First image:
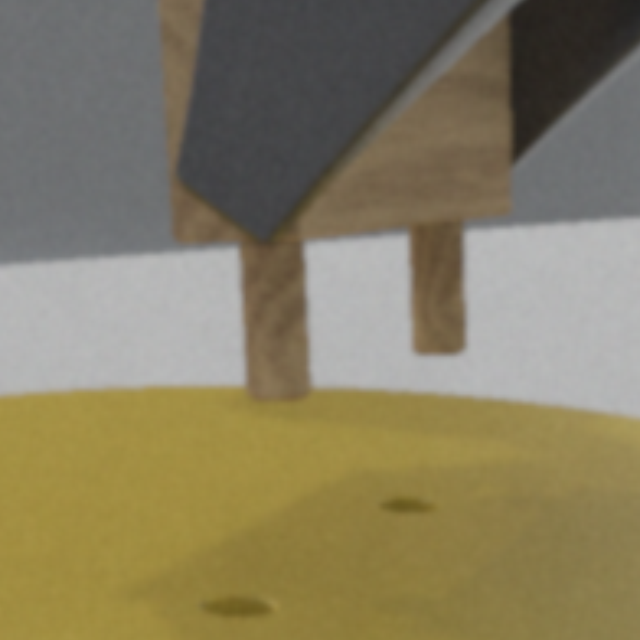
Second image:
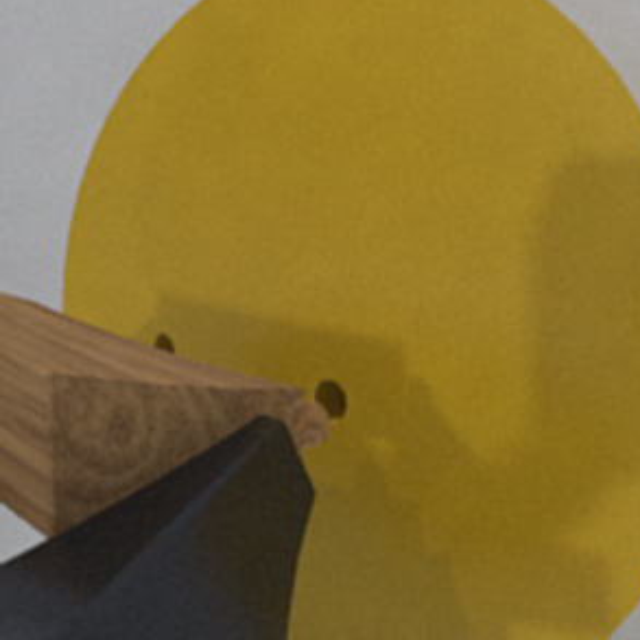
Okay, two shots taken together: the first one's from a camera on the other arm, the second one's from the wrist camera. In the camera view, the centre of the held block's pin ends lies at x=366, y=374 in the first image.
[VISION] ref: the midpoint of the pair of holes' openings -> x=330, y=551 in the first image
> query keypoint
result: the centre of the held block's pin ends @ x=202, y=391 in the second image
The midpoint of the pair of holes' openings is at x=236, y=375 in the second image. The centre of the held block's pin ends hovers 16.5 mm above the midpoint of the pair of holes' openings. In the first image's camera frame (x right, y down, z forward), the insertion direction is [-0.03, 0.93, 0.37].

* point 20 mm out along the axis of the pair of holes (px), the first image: x=333, y=351
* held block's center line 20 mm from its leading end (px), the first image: x=358, y=168
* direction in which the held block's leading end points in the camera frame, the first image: [0.03, 0.96, 0.28]
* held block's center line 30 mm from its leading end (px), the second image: x=48, y=378
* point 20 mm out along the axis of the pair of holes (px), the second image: x=155, y=378
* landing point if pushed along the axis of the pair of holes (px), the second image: x=267, y=386
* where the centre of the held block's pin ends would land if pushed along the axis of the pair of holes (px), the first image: x=363, y=533
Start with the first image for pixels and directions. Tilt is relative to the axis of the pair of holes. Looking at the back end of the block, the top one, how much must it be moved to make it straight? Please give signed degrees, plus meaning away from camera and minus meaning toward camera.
-5.2°
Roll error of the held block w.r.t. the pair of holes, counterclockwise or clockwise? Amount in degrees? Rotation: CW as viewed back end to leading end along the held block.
counterclockwise, 0.5 degrees
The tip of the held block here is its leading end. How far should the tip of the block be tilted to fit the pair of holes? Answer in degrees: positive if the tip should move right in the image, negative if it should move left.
-3.2°
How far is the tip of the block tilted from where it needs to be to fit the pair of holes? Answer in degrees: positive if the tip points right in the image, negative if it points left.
+3.2°
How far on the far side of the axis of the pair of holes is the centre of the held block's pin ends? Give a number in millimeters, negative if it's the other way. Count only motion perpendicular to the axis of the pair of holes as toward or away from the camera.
7.0
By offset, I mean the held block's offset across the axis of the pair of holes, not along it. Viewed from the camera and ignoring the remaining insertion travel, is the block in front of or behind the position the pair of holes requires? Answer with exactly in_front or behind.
behind
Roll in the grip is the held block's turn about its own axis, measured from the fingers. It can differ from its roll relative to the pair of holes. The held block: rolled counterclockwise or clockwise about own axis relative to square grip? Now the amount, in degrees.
counterclockwise, 0.2 degrees
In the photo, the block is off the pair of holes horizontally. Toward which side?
The right side
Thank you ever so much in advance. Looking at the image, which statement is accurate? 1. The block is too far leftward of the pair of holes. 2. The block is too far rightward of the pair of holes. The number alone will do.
2
